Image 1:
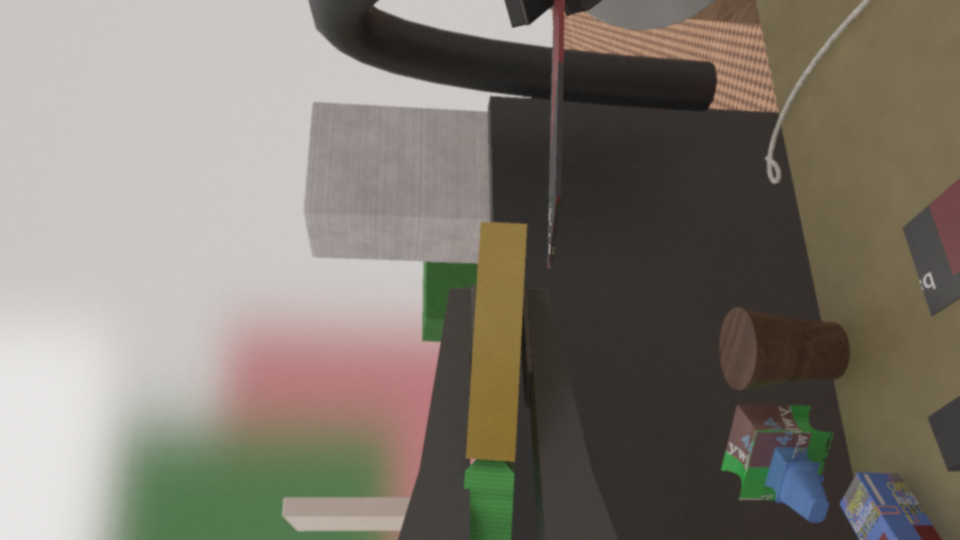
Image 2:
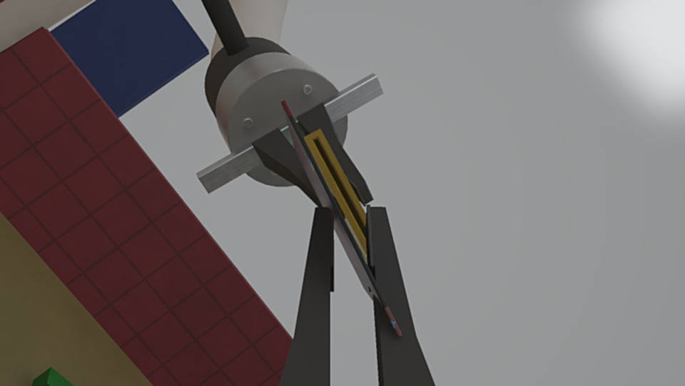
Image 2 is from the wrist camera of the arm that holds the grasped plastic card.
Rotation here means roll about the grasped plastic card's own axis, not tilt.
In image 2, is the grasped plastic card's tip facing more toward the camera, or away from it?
Away
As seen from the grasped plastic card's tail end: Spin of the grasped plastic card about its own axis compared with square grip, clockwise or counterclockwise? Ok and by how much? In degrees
Counterclockwise, 26°
